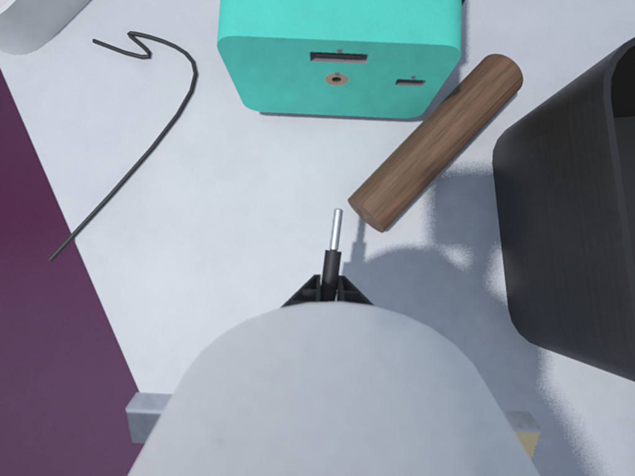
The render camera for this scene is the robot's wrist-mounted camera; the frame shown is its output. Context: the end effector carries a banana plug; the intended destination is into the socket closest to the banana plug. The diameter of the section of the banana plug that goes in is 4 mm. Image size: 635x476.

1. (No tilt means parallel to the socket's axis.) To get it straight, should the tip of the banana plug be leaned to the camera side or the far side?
Lean it 3° to the far side.
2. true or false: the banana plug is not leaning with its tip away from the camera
true
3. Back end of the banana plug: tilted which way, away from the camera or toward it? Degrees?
Away from the camera, 3°
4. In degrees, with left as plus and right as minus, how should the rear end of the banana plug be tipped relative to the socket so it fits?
-4°
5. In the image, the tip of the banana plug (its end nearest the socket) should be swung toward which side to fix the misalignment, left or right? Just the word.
left
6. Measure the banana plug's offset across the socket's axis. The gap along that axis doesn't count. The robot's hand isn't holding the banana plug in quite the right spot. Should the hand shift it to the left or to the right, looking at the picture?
It should shift it to the left.
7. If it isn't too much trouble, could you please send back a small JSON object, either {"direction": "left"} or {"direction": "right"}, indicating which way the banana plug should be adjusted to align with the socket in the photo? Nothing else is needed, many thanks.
{"direction": "left"}
